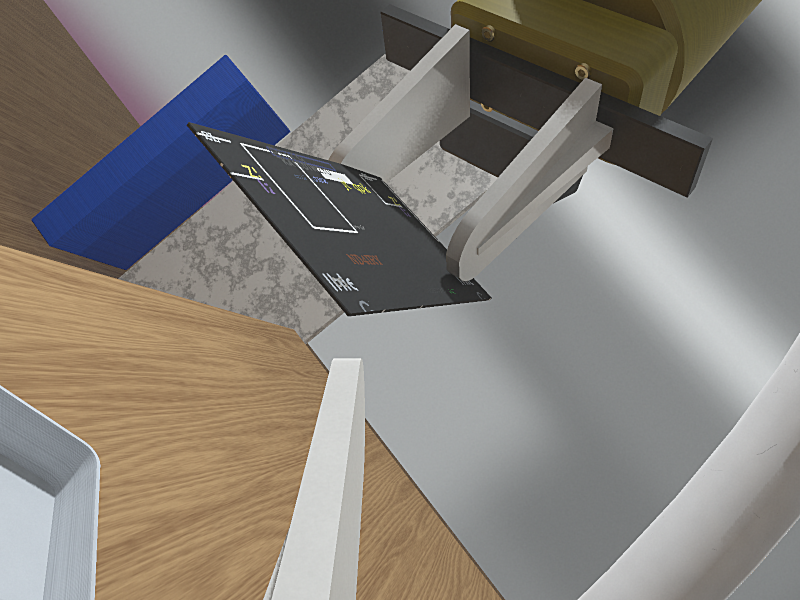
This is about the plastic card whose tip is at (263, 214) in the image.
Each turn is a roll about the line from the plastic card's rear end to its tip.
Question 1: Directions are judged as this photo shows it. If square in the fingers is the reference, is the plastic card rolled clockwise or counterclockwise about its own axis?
Clockwise
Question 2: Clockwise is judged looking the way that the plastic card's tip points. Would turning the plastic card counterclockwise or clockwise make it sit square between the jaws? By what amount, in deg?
Clockwise, 17°
